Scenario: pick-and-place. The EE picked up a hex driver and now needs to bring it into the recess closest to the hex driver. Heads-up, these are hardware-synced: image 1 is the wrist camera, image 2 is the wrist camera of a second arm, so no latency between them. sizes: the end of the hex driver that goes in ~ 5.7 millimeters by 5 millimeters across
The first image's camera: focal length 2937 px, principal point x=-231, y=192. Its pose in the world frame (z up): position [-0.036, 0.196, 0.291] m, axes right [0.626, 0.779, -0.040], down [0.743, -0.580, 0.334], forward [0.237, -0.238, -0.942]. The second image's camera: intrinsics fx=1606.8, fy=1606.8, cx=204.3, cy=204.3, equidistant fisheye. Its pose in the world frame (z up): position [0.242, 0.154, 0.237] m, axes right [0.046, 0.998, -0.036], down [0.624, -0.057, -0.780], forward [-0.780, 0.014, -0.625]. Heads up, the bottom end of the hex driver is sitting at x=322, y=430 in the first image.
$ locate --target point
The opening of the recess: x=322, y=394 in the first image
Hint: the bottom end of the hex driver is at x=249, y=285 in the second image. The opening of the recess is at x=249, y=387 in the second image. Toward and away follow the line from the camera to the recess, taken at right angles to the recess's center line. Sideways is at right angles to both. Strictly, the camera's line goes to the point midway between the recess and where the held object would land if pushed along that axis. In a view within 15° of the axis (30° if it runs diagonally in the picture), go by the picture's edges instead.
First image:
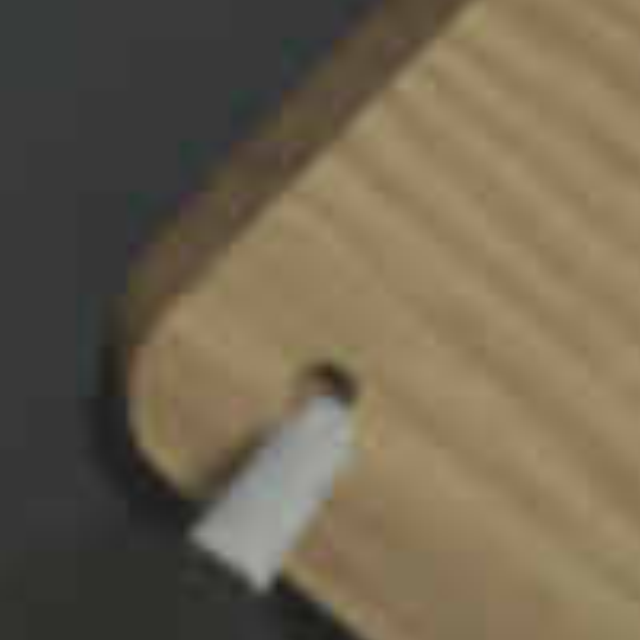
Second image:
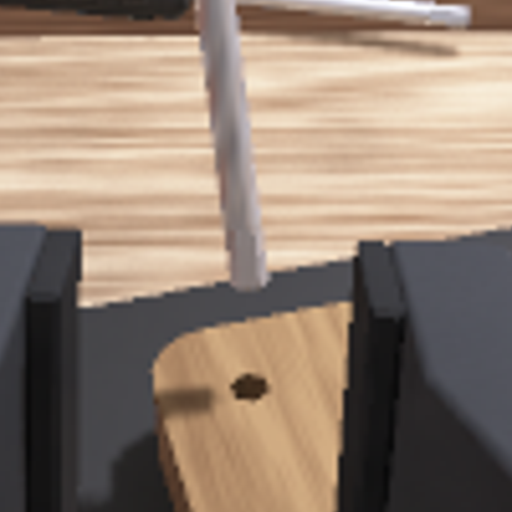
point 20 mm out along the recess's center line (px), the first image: x=357, y=495
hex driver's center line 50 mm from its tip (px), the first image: x=220, y=571
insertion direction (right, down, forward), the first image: [0.04, -0.33, 0.94]
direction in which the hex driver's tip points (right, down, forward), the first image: [0.31, -0.10, 0.95]
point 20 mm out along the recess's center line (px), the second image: x=247, y=292
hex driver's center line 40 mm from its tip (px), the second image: x=218, y=27
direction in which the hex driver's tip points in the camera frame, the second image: [0.12, 0.94, 0.32]
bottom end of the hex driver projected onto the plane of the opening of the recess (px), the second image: x=251, y=365
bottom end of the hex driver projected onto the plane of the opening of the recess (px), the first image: x=294, y=348

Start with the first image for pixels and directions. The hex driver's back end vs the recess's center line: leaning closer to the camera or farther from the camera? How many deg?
closer, 17.8°

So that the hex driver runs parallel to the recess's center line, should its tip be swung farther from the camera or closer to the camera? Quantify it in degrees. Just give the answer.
closer, 17.8°

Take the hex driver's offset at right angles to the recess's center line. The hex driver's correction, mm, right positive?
1 mm

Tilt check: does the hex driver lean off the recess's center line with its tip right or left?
right

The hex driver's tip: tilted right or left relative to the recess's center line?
right

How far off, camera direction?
5 mm too close to the camera.

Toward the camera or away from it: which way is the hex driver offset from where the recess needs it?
Toward

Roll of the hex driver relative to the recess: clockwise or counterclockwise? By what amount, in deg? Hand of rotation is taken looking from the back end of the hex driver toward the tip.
counterclockwise, 23.0°

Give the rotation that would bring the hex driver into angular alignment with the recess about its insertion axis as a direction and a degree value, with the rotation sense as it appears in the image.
clockwise 23.0 deg
